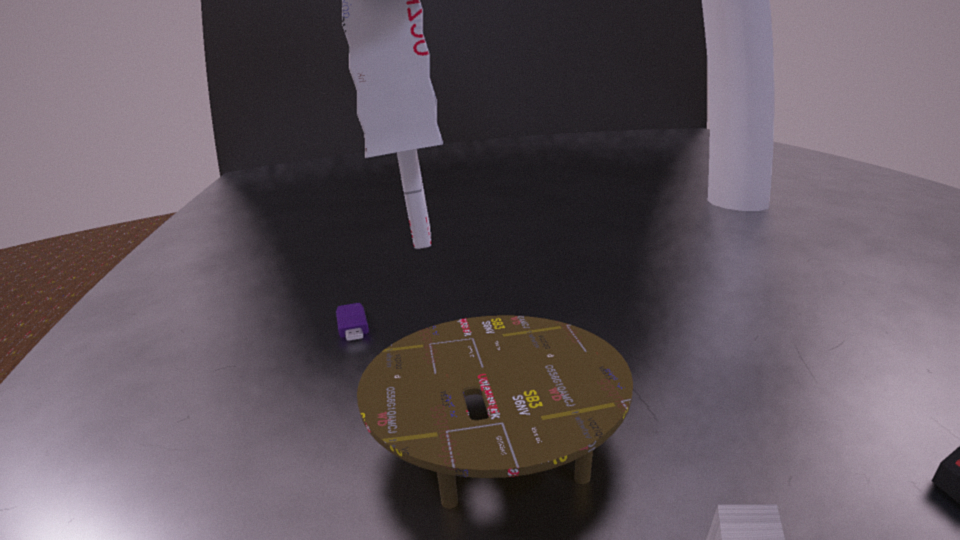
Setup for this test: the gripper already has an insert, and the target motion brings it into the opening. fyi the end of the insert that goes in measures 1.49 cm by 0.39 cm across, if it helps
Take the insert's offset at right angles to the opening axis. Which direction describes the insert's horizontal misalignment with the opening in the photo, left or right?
Left

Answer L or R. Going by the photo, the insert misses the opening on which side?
L

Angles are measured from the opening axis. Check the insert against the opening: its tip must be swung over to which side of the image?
Left

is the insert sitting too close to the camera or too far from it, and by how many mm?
too close to the camera, 12 mm
